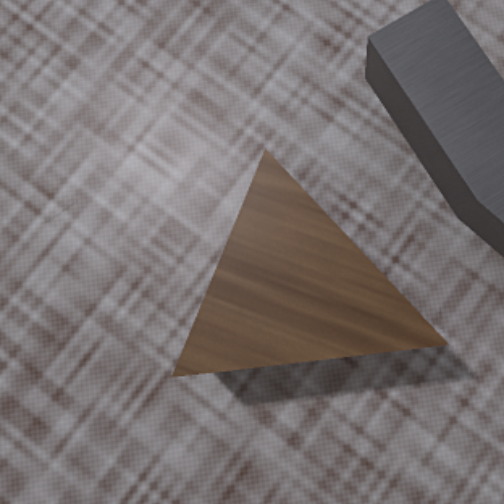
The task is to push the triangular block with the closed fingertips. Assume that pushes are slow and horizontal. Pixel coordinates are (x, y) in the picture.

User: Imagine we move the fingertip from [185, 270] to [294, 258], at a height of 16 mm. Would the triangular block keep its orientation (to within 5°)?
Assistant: No.
